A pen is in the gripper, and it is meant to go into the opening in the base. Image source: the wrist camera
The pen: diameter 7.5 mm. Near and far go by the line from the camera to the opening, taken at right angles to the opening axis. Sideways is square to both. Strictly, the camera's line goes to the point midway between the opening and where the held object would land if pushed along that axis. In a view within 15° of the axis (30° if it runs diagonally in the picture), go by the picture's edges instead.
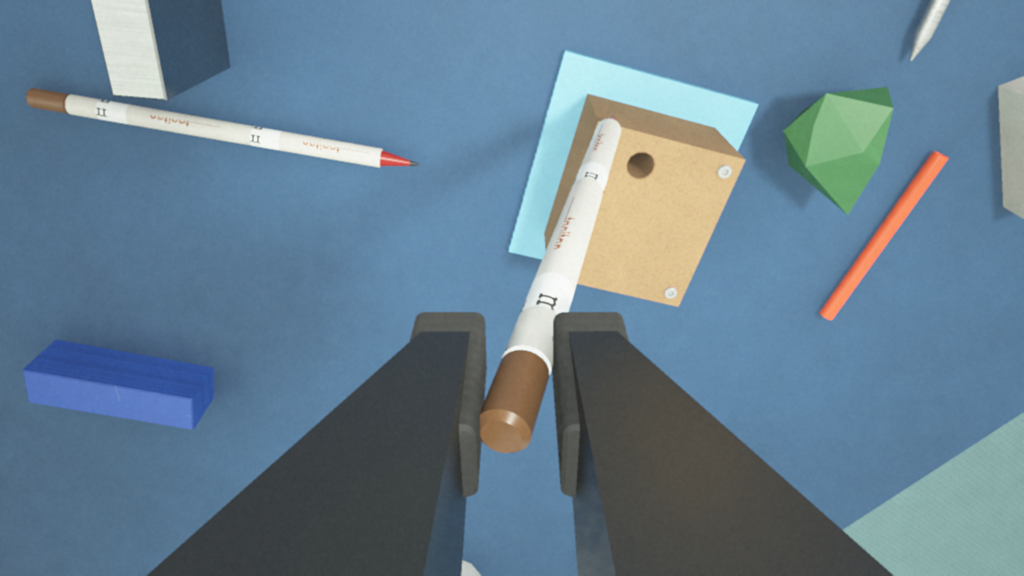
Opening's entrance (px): (640, 165)
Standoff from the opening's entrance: 0.18 cm
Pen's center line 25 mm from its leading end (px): (605, 140)
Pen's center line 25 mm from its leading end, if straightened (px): (624, 140)
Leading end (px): (613, 117)
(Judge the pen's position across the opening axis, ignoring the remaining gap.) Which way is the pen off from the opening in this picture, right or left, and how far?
Left, 1.0 mm
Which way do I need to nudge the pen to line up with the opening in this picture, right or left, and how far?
Right, 1.0 mm
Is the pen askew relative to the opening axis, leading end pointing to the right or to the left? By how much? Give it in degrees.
11 degrees right
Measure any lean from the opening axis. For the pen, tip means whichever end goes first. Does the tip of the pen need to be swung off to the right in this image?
No.
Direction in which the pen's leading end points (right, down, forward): [0.22, -0.50, 0.84]
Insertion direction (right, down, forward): [0.00, -0.51, 0.86]
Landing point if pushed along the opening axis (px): (612, 115)
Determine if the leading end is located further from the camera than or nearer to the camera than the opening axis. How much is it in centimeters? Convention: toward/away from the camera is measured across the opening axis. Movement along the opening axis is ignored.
2.03 cm nearer
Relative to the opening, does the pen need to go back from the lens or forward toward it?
Back from the lens, 20.3 mm.
